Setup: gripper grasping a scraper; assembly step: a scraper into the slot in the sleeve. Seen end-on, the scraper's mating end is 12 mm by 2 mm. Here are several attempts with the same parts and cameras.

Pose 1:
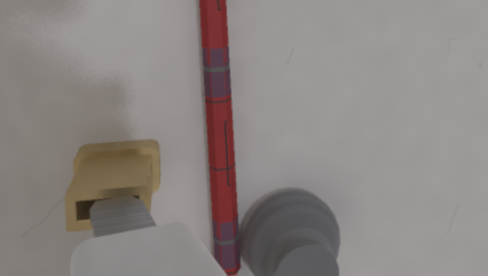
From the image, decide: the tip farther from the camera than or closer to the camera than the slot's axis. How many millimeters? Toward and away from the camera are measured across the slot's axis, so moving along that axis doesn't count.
Closer, 2.7 mm

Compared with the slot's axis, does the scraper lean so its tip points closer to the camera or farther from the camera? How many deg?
Farther, 10°

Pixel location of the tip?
[113, 200]

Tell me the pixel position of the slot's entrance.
[107, 208]

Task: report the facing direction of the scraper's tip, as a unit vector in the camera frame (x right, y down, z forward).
[-0.40, 0.06, 0.91]

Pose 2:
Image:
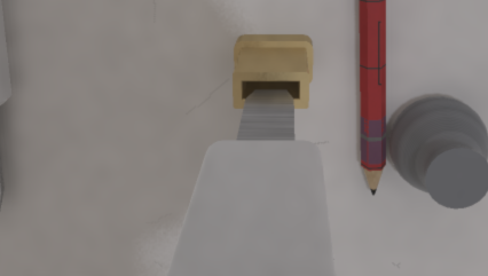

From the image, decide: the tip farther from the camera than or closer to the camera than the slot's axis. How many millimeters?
0.0 mm

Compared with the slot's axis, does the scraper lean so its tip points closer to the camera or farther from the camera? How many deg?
0°

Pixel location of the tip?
[270, 91]

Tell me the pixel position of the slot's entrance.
[270, 90]

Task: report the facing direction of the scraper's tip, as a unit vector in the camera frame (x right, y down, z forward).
[0.00, -0.19, 0.98]

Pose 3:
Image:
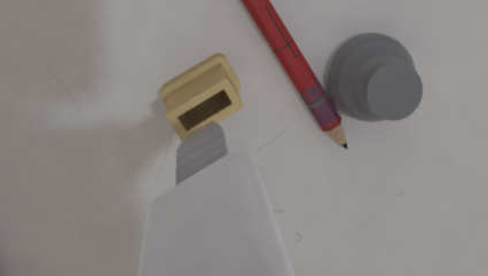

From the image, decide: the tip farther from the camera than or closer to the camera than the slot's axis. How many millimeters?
Farther, 1.0 mm

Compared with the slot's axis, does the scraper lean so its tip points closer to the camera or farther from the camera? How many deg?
Closer, 1°

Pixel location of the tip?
[199, 130]

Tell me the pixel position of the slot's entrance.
[205, 110]

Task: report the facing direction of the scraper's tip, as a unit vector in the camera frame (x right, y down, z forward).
[-0.19, -0.09, 0.98]
